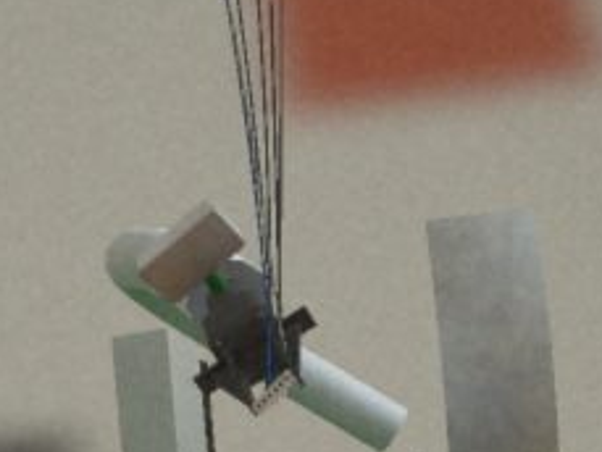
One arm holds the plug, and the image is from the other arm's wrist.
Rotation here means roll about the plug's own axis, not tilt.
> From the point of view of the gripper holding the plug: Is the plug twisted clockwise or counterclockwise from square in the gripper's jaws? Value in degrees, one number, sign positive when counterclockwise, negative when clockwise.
-13
